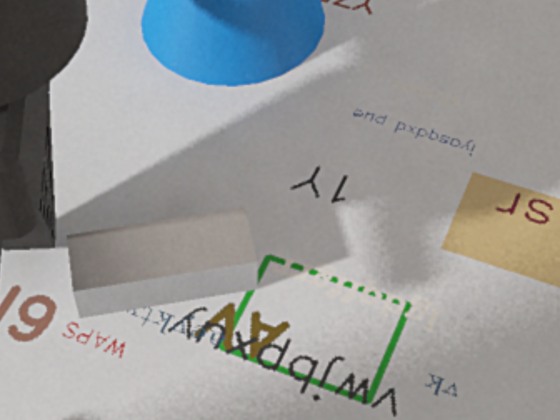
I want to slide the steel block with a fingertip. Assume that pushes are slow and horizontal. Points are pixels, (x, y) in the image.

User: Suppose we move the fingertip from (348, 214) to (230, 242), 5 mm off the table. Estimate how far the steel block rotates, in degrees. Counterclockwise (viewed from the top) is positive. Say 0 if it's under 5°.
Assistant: 0
